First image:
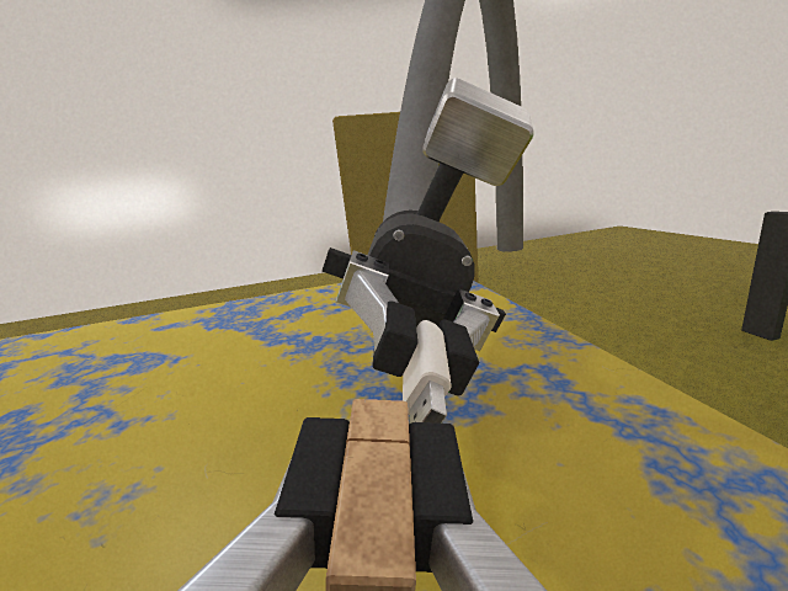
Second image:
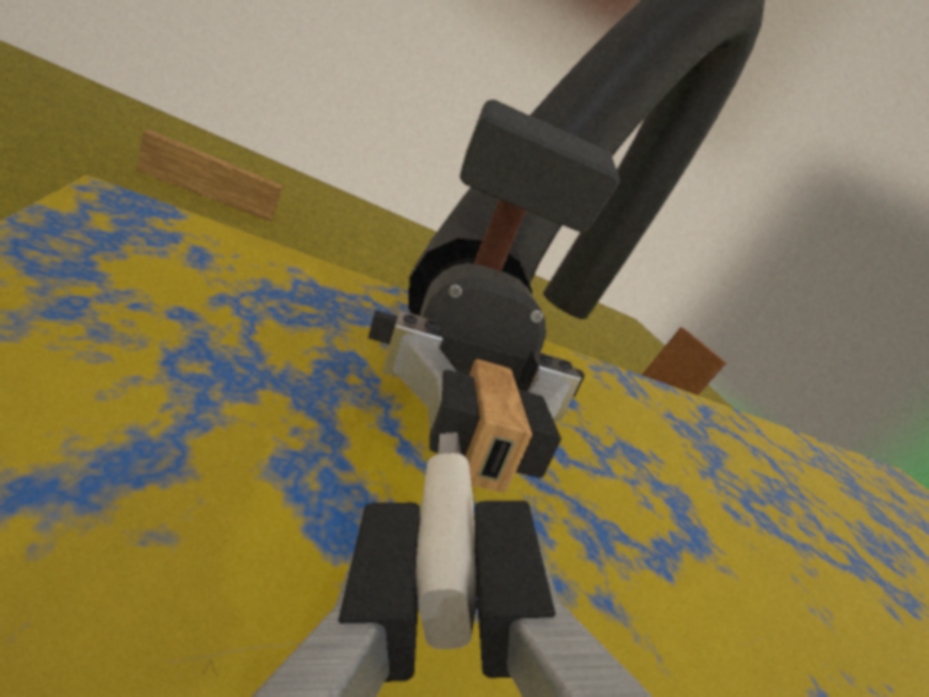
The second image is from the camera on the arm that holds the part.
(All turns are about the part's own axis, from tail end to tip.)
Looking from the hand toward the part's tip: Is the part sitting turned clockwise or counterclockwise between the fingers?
counterclockwise
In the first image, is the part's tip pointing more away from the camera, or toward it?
toward
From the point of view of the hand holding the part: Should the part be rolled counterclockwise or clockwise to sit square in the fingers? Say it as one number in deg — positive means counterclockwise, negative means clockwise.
-6
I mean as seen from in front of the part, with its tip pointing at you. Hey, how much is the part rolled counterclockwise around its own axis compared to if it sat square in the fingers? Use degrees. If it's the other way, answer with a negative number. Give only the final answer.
-6
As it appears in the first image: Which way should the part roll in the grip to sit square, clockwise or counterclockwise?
counterclockwise
